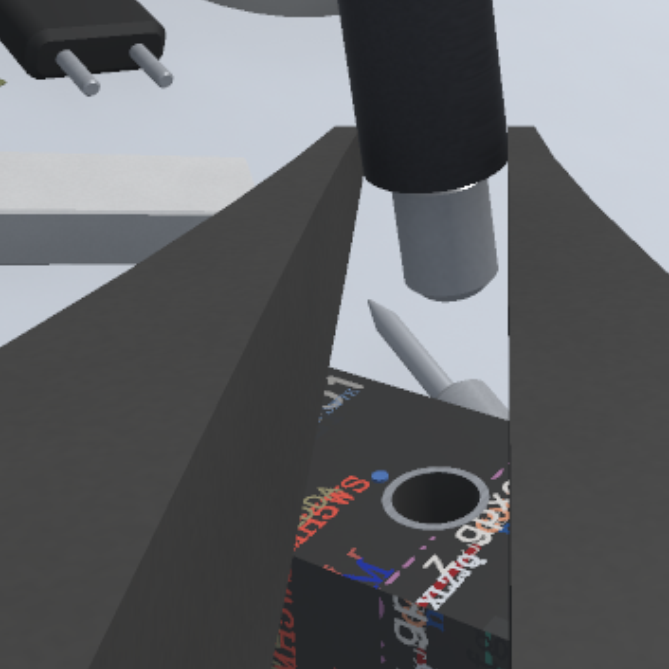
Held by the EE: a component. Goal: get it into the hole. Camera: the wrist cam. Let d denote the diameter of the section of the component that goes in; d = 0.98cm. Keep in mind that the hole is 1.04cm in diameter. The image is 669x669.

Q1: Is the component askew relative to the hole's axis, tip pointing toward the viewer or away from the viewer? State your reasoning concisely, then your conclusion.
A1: If it were straight, the component would be seen about 65° from end-on
It's seen about 62° from end-on
Its back end leans 65 - 62 = 3° toward the viewer, so its tip points away from the viewer
Answer: away
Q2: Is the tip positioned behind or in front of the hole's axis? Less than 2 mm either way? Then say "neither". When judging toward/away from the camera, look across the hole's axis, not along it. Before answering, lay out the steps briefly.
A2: Tip at (452,285), hole at (435,497)
Gap along the axis ≈ 31.5 mm
Pushed straight in, it lands at (458,548)
Its miss has a component of 51.4 px toward the viewer
Scale that way ≈ 5.33 px/mm
Offset = 51.4 / 5.33 = 9.6 mm
Answer: in front
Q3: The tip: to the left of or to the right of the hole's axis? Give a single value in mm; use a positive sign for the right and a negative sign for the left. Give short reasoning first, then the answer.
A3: Tip at (452,285), hole at (435,497)
Gap along the axis ≈ 31.5 mm
Pushed straight in, it lands at (458,548)
Its miss has a component of 21.3 px to the right
Scale that way ≈ 8.83 px/mm
Offset = 21.3 / 8.83 = 2.4 mm
Answer: +2.4
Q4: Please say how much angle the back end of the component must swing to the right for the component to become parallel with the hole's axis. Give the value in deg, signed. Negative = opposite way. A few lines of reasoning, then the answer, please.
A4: Tip at (452,285)
20 mm back along its center line: (429,106)
If it were straight, that would be at (449,101)
The difference has a component of 19.9 px to the left
At about 10.04 px/mm, that's 19.9 / 10.04 = 2.0 mm
Its back end leans asin(2.0 / 20) = 6° that way, so its tip points to the right
Answer: +6
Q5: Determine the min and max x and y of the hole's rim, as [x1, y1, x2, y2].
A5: [391, 472, 479, 524]
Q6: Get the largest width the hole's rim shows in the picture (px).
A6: 89 px
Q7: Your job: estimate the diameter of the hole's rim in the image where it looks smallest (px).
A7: 52 px
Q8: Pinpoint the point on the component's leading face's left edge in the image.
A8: (420,289)
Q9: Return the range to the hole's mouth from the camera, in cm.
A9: 16.6 cm
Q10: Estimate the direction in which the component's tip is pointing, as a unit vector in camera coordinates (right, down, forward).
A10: [0.11, 0.94, 0.31]
